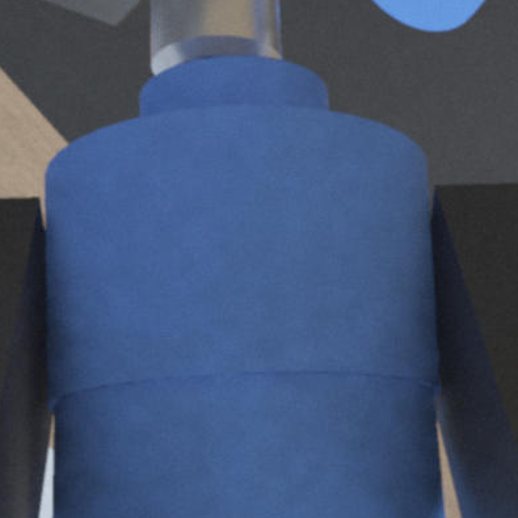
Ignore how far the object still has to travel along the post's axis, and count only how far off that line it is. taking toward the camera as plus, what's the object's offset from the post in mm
+4 mm

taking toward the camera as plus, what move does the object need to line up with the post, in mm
-4 mm

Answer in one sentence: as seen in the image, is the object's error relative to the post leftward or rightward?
Its error is rightward.
